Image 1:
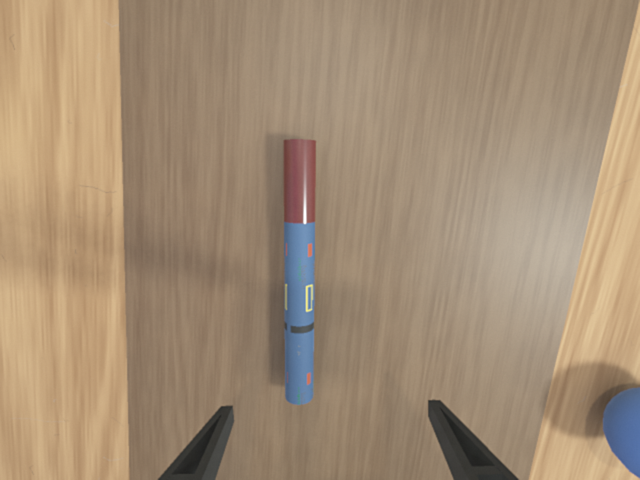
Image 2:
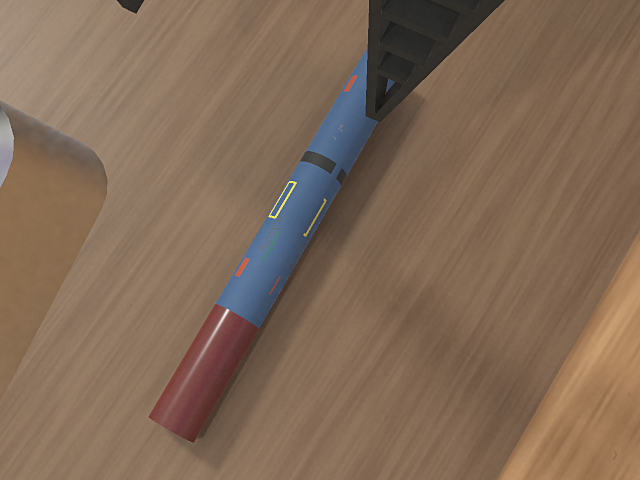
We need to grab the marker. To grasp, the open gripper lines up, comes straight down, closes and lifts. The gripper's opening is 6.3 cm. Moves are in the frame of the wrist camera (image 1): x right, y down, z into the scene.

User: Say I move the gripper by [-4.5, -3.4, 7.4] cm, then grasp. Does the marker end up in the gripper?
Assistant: No

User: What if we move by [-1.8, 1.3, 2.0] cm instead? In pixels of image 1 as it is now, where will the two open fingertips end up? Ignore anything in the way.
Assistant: [200, 422] and [364, 417]

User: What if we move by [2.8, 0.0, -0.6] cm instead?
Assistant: [320, 423] and [526, 417]

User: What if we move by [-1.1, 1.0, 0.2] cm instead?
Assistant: [202, 441] and [392, 436]

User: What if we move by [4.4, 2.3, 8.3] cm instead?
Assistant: [348, 381] and [460, 378]
